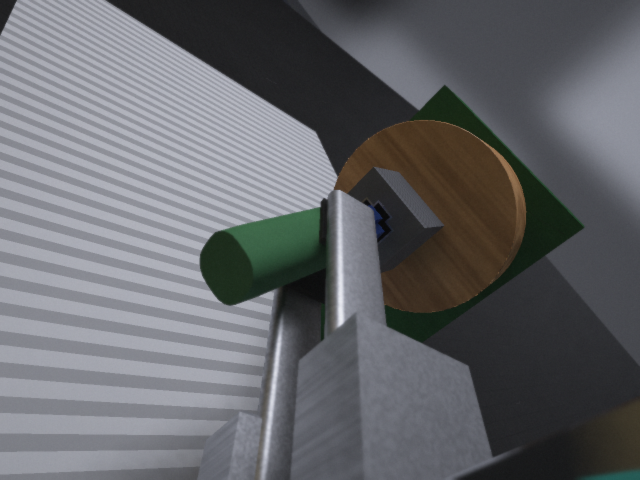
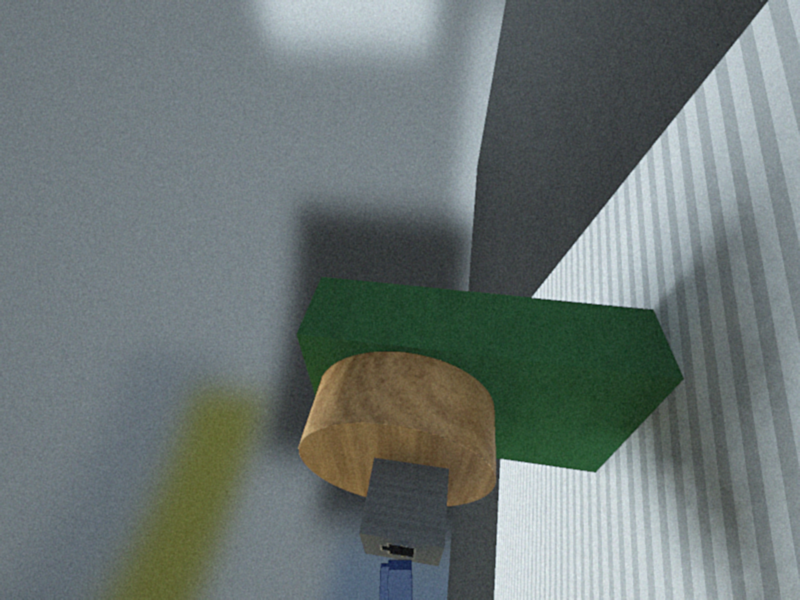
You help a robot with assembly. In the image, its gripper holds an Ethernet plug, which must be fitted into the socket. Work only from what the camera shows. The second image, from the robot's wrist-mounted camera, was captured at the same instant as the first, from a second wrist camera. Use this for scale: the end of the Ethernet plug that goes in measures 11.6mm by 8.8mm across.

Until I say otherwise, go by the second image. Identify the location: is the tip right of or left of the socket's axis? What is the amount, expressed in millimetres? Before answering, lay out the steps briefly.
Tip at (400, 565), socket at (401, 550)
Gap along the axis ≈ 3.5 mm
Pushed straight in, it lands at (401, 550)
Its miss has a component of 0.3 px right
Scale that way ≈ 3.43 px/mm
Offset = 0.3 / 3.43 = 0.1 mm
Answer: right, 0.1 mm
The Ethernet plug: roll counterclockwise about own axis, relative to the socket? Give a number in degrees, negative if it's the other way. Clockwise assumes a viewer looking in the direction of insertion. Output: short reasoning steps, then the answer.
Across its tip, its midline runs from (384, 565) to (415, 565)
Matched to the socket, that would run from (384, 565) to (415, 565)
So it's rolled about 0°
Answer: 0
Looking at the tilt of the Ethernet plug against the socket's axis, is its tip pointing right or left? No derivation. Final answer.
left
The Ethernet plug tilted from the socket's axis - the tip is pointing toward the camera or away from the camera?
away
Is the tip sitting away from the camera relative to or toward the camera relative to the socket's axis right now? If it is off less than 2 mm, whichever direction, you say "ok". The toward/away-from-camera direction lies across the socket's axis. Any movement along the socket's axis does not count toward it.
ok
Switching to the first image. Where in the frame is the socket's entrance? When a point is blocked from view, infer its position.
(370, 222)
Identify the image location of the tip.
(365, 223)
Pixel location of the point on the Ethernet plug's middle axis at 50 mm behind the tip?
(245, 262)
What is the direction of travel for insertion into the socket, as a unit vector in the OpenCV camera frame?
[0.52, -0.06, 0.85]
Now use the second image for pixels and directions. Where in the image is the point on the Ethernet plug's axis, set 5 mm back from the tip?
(400, 586)
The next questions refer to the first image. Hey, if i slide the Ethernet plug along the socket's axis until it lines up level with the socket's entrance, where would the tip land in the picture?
(370, 223)
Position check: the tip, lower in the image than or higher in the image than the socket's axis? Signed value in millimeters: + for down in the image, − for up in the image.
0.2
